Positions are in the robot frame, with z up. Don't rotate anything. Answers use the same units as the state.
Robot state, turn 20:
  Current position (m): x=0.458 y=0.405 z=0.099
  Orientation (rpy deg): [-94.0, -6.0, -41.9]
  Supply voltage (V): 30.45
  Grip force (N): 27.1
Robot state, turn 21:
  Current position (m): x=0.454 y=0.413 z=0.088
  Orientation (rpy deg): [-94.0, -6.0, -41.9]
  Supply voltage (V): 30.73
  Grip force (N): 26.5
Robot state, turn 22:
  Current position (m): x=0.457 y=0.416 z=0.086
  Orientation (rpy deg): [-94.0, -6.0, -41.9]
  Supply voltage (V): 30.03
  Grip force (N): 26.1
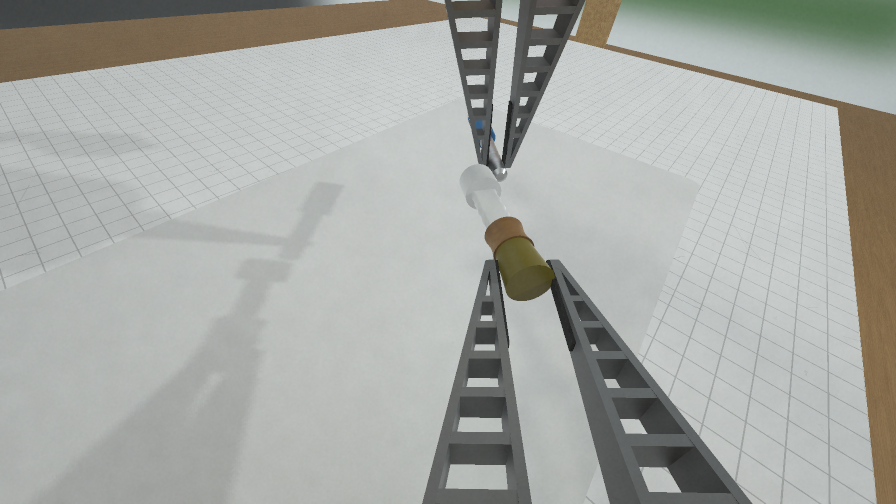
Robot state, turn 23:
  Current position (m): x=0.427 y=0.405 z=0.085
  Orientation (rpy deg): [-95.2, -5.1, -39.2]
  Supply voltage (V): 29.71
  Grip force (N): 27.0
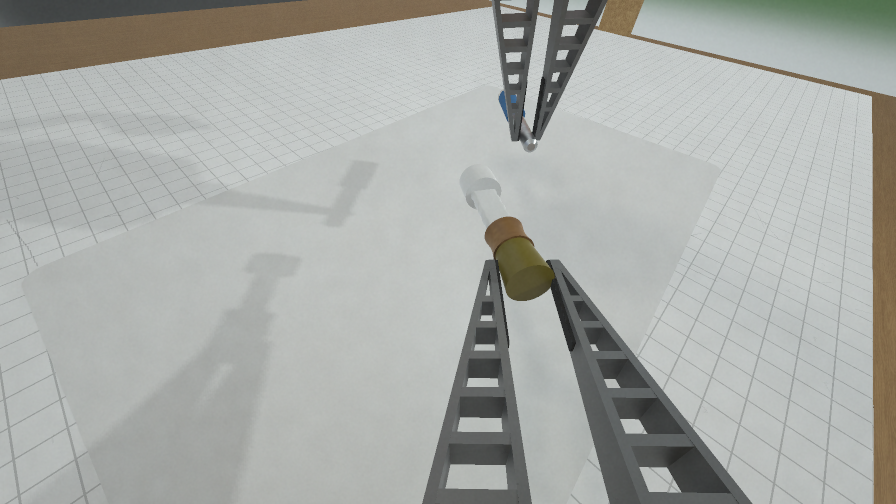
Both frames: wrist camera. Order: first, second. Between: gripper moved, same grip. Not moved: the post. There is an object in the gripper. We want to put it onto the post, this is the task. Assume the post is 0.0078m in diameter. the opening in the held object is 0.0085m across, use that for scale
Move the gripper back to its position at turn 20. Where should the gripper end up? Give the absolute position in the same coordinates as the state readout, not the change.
x=0.458 y=0.405 z=0.099
